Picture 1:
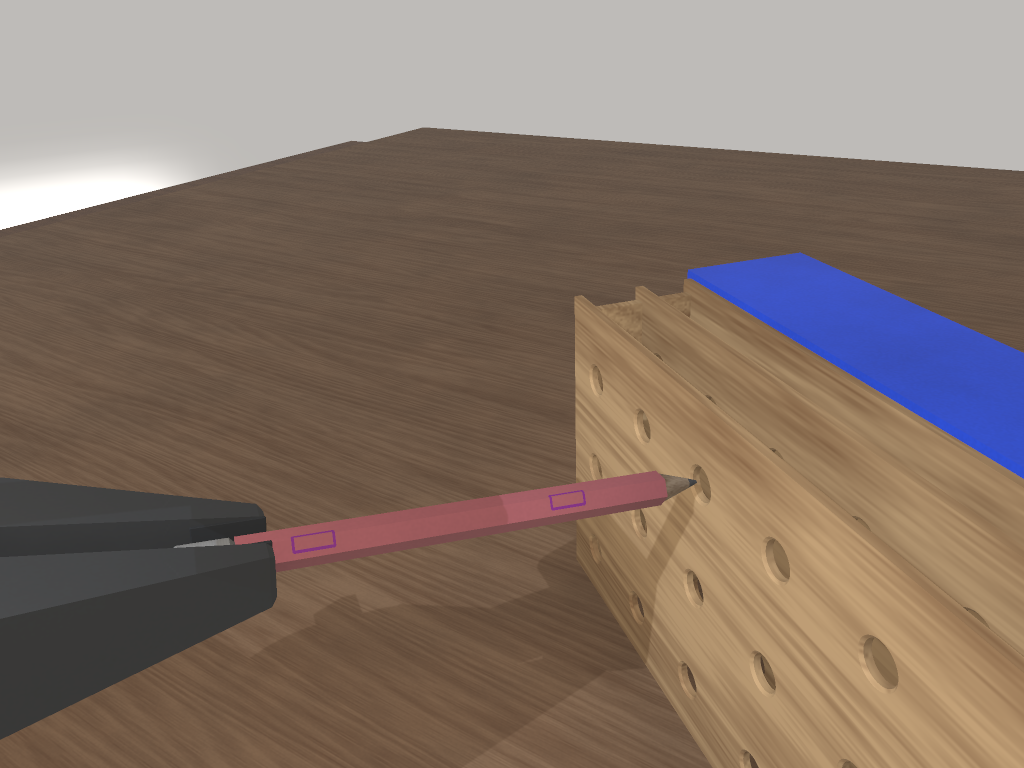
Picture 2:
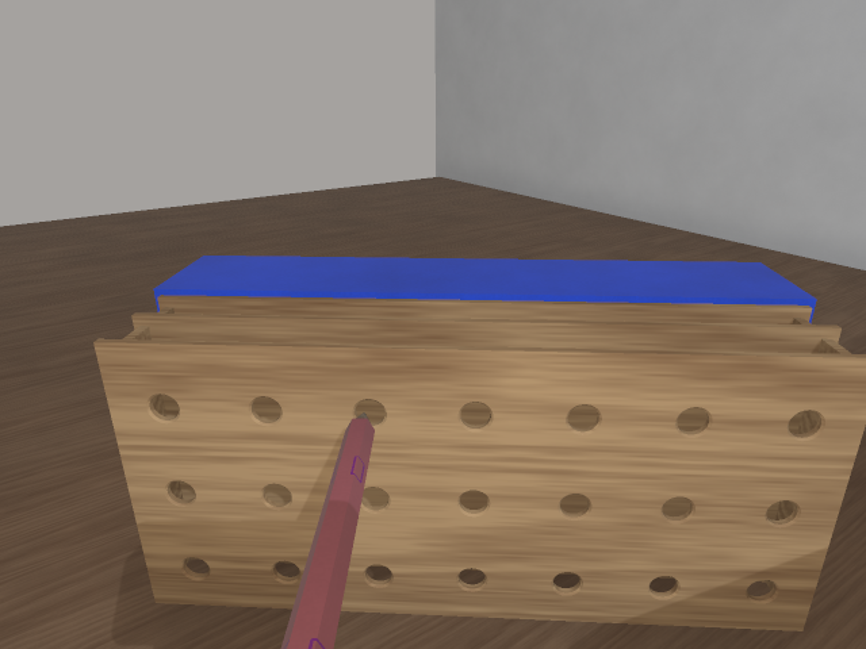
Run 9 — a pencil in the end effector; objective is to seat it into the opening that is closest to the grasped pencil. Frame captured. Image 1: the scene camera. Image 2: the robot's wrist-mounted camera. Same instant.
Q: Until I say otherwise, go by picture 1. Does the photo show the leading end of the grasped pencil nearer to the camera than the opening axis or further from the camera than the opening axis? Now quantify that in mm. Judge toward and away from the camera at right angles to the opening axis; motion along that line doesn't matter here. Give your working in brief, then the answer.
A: Picture 1: leading end at [695, 481], opening at [699, 485]
Picture 2: leading end at [364, 414], opening at [369, 414]
Let g be the gap along the axis, d the offset away from picture 1's camera, and s the offset downward in picture 1
s ≈ -1.0 mm
In picture 1 it looks 0.7 mm out along the axis: 0.9 g + 0.44 d = 0.7
In picture 2 it looks -1.5 mm across the axis (right is positive): -0.59 d + 0.81 s = -1.5
Solving: g = 0.2 mm, d = 1.2 mm
Final answer: Further, 1.2 mm

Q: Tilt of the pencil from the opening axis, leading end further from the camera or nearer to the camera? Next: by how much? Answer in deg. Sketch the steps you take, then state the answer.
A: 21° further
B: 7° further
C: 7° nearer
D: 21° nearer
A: If it were straight, the pencil would be seen about 64° from end-on
It's seen about 57° from end-on
Its rear end leans 64 - 57 = 7° nearer to the camera, so its leading end points further from the camera
Final answer: B

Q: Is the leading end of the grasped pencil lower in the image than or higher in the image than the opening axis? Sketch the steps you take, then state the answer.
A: Leading end at [695, 481], opening at [699, 485]
Gap along the axis ≈ 0.2 mm
Pushed straight in, it lands at [696, 481]
Its miss has a component of 4.4 px toward the top of the picture
Scale that way ≈ 4.32 px/mm
Offset = 4.4 / 4.32 = 1.0 mm
Final answer: Higher

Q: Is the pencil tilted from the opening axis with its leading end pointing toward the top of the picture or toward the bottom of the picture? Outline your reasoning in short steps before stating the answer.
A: Leading end at [695, 481]
50 mm back along its center line: [498, 514]
If it were straight, that would be at [493, 527]
The difference has a component of 11.0 px toward the top of the picture
At about 4.65 px/mm, that's 11.0 / 4.65 = 2.4 mm
Its rear end leans asin(2.4 / 50) = 3° that way, so its leading end points toward the bottom of the picture
Final answer: Down
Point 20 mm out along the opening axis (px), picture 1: [621, 502]
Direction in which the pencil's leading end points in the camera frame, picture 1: [0.93, -0.10, 0.36]
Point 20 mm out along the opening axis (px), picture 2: [357, 455]
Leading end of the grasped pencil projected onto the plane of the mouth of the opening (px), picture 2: [364, 413]
